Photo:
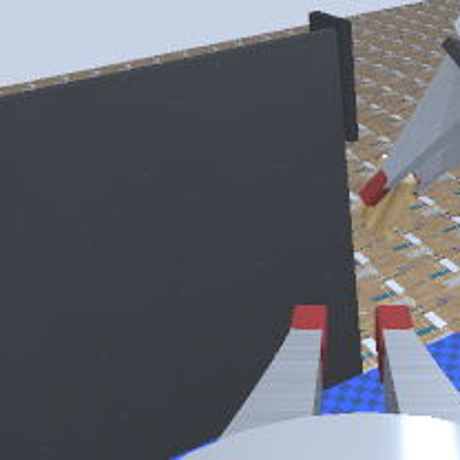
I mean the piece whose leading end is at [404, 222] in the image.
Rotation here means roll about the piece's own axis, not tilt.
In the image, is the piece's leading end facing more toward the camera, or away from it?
Toward

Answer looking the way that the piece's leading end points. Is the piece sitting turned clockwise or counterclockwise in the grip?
Clockwise

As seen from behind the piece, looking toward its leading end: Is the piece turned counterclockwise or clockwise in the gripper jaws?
Clockwise
